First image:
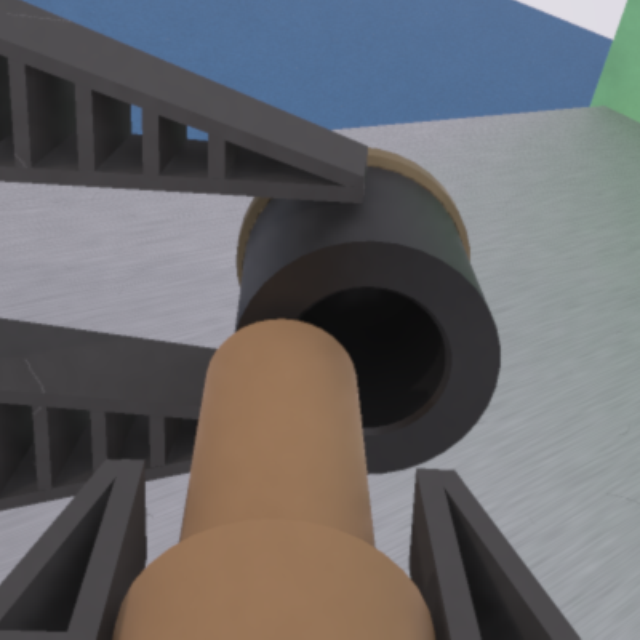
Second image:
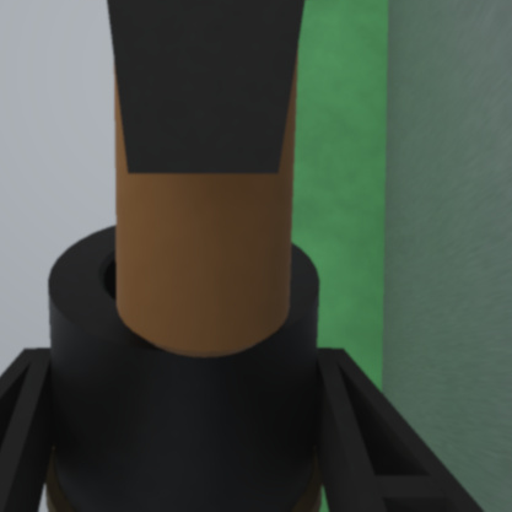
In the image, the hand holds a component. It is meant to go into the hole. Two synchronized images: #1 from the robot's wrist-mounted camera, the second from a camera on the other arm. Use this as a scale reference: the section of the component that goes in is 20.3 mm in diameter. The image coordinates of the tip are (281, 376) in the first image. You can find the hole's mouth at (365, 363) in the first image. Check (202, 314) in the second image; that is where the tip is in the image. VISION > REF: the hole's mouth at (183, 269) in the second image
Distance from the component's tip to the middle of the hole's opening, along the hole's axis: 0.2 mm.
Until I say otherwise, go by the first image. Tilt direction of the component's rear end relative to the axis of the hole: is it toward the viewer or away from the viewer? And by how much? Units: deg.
0.4 degrees away
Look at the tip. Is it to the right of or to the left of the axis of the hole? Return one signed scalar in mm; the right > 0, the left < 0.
-12
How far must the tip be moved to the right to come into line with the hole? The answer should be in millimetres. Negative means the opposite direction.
12
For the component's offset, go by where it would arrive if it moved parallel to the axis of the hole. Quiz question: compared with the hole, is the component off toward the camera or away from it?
Away from it
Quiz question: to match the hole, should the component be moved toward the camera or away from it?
Toward it
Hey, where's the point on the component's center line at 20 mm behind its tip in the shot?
(278, 489)
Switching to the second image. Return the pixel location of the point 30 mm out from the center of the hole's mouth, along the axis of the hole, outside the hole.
(183, 54)
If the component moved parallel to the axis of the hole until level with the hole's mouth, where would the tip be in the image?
(202, 316)
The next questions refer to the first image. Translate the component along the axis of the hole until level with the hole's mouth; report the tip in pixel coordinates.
(281, 375)
